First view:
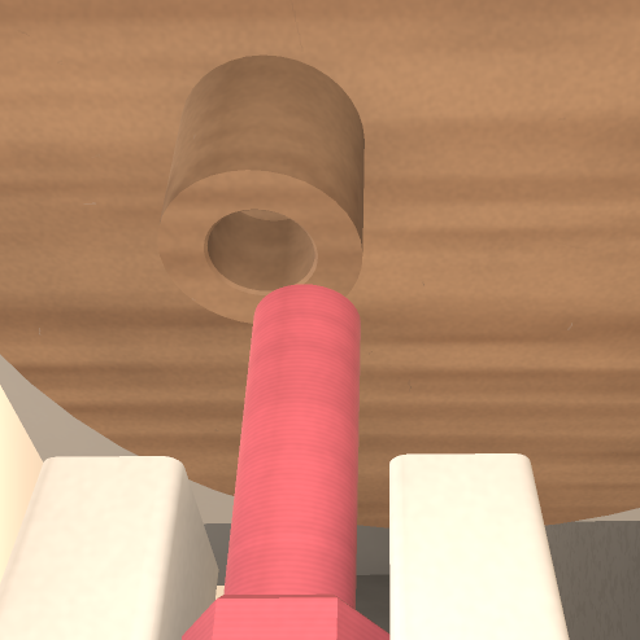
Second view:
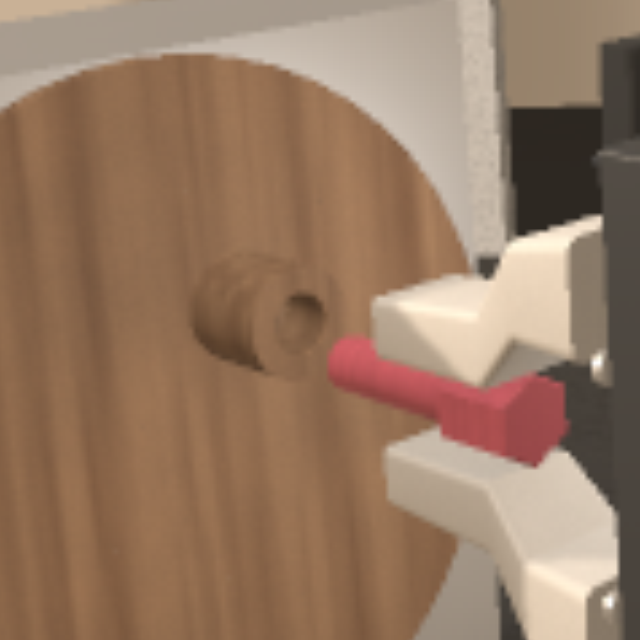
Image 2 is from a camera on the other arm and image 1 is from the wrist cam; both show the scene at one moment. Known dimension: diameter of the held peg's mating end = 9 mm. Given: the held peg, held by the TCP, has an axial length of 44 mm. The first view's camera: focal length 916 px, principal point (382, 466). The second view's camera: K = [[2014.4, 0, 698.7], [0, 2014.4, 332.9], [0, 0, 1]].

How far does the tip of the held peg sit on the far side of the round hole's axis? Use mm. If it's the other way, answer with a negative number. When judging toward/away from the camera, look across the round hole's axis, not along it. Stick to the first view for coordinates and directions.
-2
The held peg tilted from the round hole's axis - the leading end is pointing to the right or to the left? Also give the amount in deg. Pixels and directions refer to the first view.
0°
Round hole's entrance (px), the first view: (261, 254)
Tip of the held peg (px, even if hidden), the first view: (308, 314)
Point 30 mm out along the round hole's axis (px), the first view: (230, 535)
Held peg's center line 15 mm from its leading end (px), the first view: (299, 457)
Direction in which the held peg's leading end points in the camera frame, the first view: [0.00, -0.82, 0.57]
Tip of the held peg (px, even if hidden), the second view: (346, 361)
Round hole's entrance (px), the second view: (300, 324)
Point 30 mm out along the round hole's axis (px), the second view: (422, 360)
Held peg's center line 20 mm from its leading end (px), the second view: (428, 387)
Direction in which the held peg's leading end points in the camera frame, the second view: [-0.74, -0.19, 0.65]
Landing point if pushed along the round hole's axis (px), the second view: (311, 350)
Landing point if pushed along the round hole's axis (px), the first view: (312, 241)
